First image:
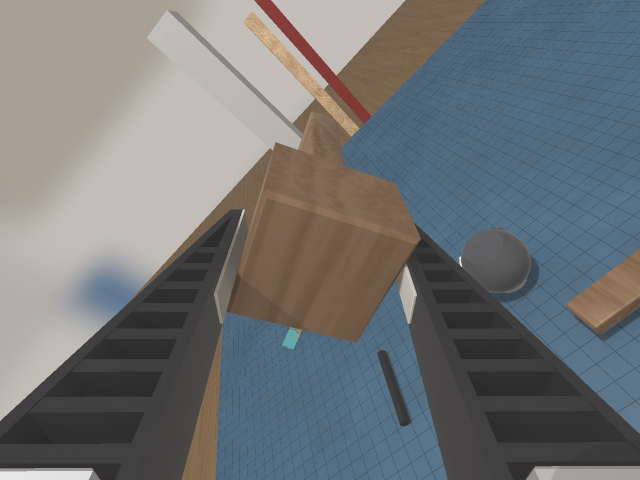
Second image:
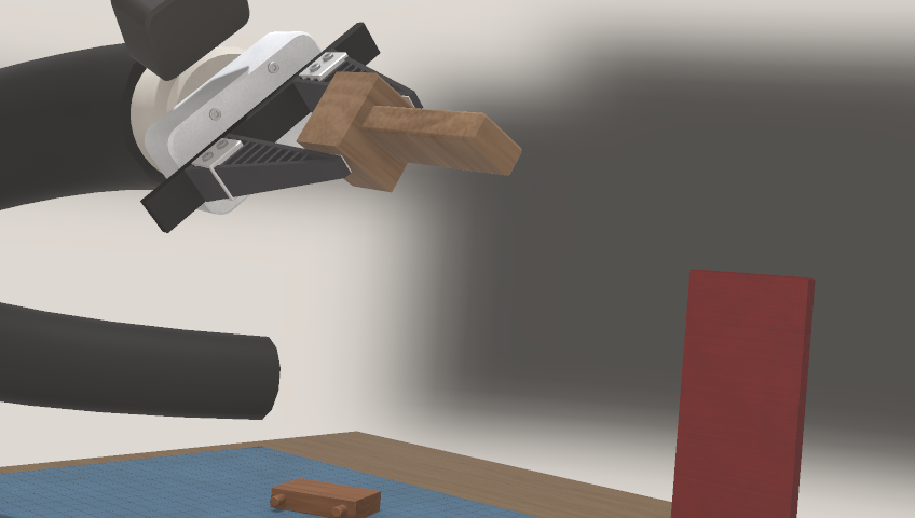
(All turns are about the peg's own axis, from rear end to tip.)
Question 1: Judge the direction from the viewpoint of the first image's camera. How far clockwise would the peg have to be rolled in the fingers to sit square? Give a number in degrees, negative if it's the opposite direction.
-20

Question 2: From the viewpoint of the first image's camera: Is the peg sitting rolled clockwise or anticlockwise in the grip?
Clockwise
